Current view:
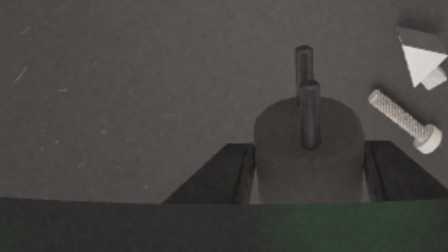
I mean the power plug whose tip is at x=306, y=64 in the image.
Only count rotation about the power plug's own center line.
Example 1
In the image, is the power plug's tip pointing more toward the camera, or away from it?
toward
